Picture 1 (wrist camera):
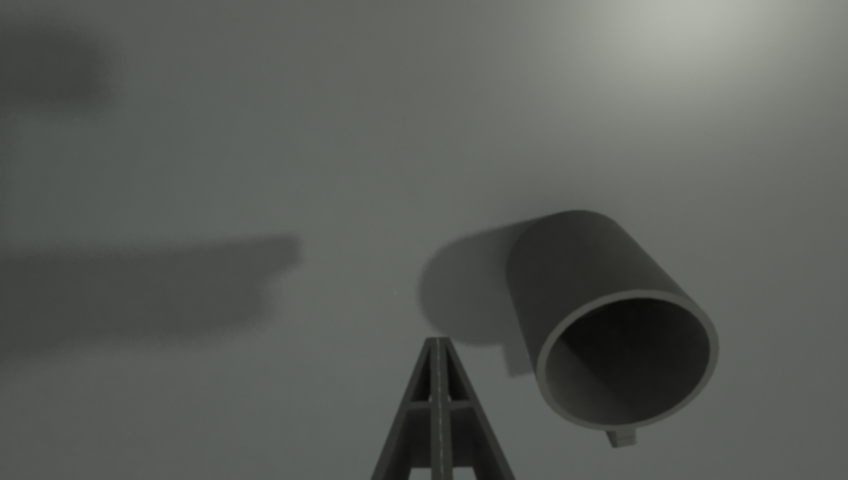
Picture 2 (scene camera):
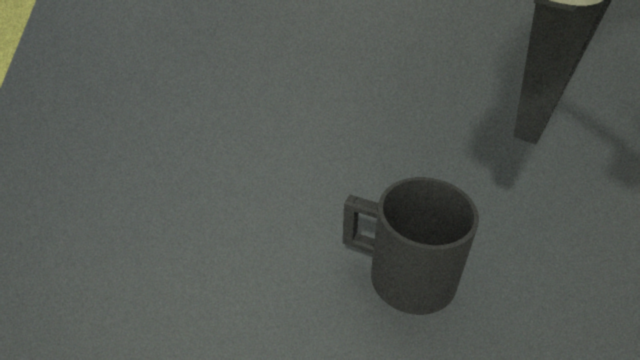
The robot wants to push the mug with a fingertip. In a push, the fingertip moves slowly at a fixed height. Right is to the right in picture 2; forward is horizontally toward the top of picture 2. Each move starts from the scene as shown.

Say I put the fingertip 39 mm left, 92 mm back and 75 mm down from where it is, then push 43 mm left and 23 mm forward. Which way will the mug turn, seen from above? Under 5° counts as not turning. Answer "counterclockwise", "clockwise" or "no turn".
clockwise

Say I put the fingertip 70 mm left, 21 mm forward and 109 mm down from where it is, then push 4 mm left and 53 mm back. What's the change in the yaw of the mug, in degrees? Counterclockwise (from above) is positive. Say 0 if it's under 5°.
-25

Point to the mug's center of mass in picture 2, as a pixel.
(411, 248)

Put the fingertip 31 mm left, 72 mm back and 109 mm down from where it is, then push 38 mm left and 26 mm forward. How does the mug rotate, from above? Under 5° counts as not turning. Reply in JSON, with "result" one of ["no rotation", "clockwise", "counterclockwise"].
{"result": "no rotation"}

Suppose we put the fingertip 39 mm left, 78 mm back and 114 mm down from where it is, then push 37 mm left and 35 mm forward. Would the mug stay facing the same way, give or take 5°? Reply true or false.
true

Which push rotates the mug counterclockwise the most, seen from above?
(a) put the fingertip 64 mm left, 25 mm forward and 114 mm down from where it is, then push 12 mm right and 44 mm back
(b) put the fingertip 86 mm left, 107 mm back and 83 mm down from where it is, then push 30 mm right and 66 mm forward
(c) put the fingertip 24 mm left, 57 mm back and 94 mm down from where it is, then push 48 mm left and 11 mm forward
(b)

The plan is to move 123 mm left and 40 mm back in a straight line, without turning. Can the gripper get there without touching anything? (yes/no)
yes

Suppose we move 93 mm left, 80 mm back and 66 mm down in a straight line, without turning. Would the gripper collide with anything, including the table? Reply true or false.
true
